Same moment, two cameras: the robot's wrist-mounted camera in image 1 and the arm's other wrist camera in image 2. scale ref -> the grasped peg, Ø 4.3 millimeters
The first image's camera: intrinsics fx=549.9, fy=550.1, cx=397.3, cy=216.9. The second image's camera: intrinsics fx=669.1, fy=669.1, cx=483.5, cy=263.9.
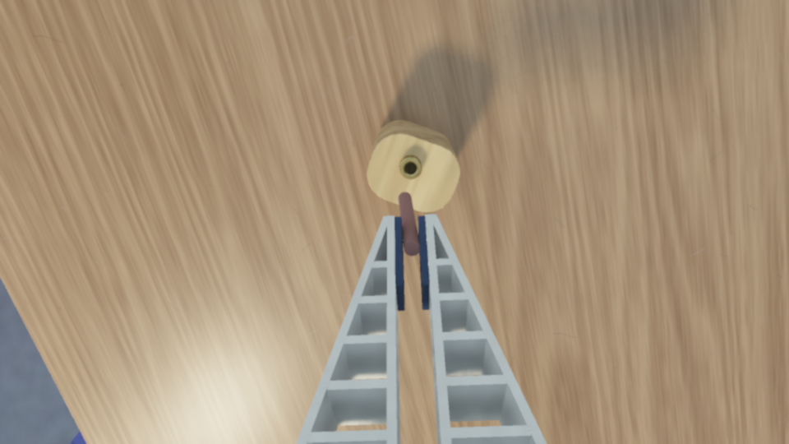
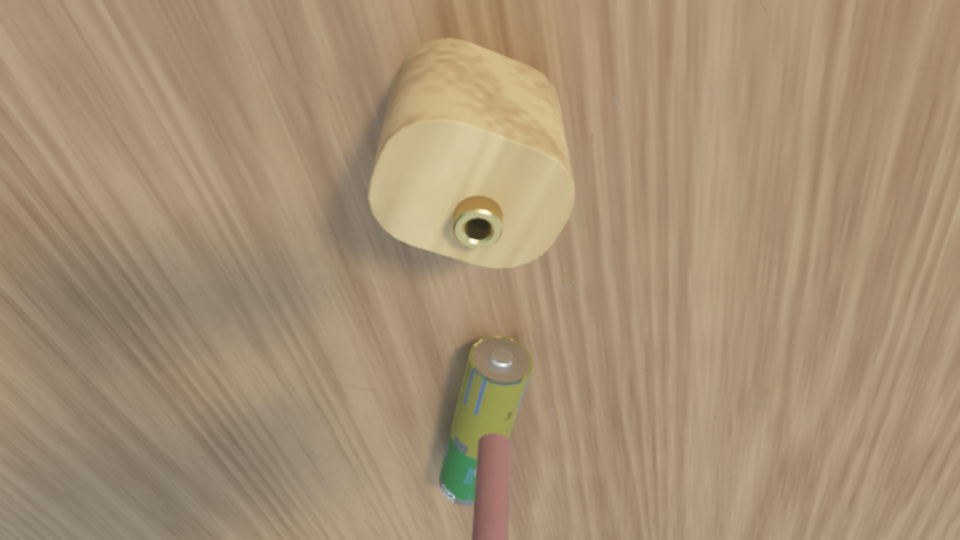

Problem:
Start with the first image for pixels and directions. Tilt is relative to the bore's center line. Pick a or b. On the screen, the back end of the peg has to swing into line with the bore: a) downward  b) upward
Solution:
b
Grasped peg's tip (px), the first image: (404, 198)
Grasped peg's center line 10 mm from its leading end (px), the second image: (491, 510)
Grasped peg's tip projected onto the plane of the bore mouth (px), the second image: (491, 236)
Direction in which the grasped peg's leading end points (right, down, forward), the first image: [-0.04, -0.40, 0.92]
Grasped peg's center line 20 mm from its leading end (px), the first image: (408, 223)
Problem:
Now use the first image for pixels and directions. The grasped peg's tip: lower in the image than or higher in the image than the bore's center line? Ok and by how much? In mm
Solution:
1 mm higher
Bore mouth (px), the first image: (410, 168)
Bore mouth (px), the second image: (477, 230)
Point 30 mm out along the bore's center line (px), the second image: (476, 356)
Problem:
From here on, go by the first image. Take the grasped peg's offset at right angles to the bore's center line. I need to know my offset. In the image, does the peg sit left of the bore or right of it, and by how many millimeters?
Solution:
Left of it, 3 mm
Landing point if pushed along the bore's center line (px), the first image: (404, 165)
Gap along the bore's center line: 44 mm
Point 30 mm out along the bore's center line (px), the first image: (411, 189)
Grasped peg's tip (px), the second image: (494, 443)
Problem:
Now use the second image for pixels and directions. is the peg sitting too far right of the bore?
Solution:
yes
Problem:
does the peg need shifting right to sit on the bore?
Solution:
no
